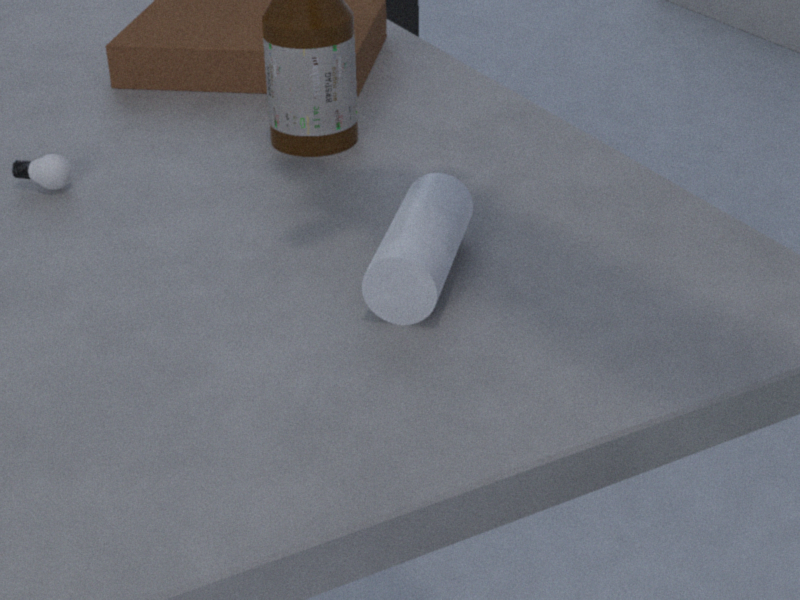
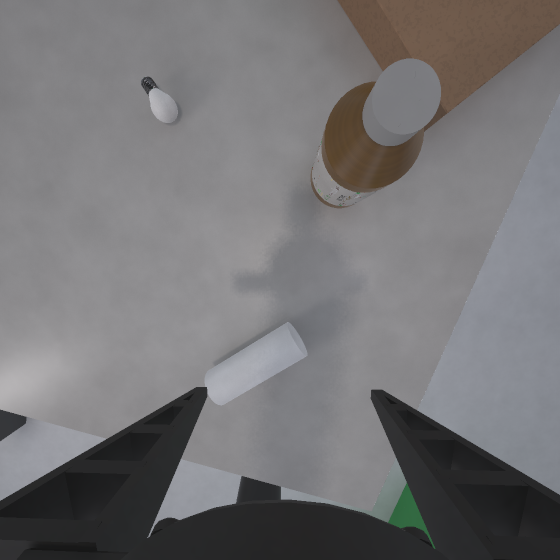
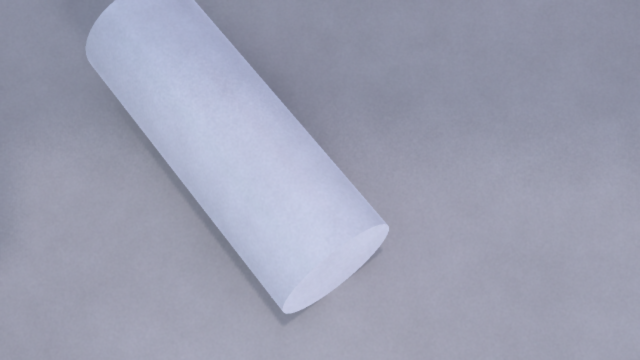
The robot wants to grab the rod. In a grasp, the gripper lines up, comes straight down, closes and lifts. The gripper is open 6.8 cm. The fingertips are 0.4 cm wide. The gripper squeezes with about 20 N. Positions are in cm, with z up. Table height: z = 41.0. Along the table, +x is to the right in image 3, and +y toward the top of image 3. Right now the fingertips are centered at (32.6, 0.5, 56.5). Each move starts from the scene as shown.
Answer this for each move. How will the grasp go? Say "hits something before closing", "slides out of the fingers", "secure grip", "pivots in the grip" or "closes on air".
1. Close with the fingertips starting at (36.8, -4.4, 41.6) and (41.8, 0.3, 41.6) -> secure grip
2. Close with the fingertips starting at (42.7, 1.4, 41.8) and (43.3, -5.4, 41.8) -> hits something before closing
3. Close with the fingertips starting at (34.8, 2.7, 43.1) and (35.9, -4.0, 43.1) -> slides out of the fingers
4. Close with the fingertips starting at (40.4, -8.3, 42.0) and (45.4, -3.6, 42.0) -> secure grip
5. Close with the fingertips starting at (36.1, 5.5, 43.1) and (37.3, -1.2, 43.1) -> hits something before closing
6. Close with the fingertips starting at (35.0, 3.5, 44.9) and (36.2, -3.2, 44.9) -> closes on air
